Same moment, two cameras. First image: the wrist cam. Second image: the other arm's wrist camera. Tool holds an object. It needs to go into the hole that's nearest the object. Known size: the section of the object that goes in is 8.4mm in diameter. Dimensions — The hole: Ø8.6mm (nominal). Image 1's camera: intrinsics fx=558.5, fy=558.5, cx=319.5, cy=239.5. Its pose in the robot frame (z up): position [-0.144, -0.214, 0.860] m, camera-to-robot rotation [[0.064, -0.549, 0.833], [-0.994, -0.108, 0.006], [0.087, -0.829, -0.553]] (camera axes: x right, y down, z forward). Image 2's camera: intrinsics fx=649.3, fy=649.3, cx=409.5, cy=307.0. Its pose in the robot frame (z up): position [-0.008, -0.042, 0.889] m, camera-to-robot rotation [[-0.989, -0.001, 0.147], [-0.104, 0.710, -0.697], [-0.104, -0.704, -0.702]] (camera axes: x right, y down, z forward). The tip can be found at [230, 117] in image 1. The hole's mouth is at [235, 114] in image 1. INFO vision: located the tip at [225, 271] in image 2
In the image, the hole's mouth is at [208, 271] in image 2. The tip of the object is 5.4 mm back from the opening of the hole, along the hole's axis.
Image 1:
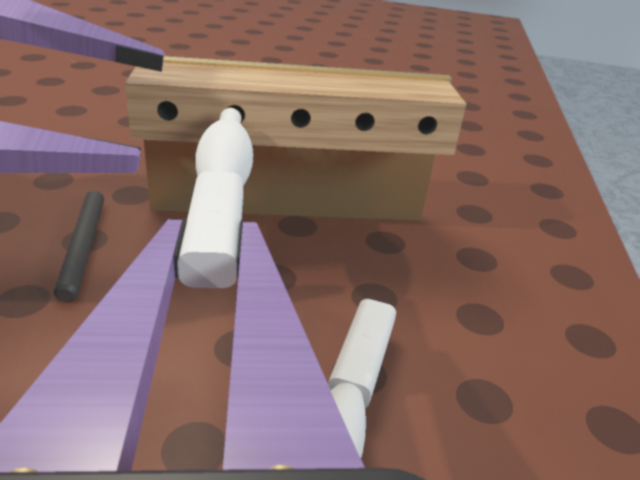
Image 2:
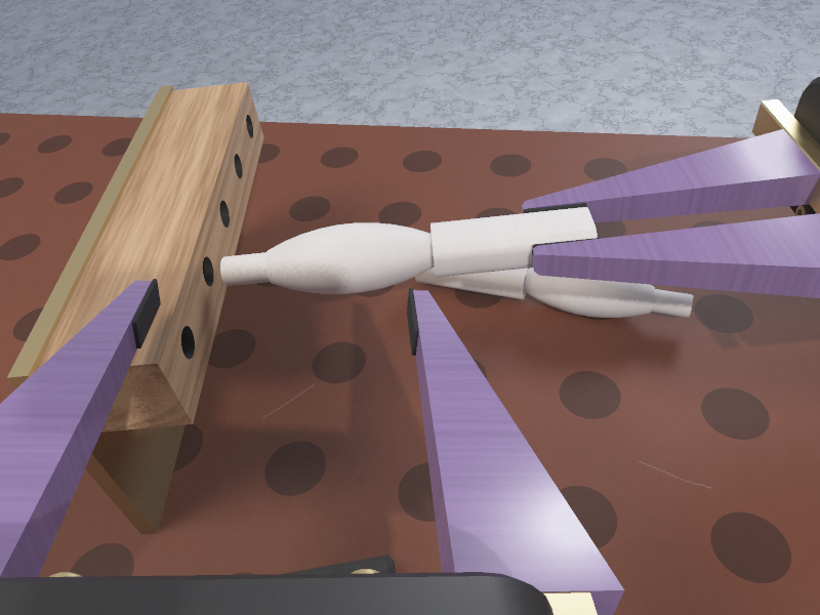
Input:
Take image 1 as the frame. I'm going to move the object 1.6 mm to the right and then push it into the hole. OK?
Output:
Yes. It's already straight, so go ahead.
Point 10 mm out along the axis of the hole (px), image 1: [233, 123]
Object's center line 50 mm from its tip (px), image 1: [222, 174]
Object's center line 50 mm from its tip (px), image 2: [400, 253]
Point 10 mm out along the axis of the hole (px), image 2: [242, 268]
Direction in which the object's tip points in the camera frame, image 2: [-0.99, 0.10, 0.05]
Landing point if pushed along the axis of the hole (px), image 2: [206, 273]
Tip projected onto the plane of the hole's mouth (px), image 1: [231, 113]
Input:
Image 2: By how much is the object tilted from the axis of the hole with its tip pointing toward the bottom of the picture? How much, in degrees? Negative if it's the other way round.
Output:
0
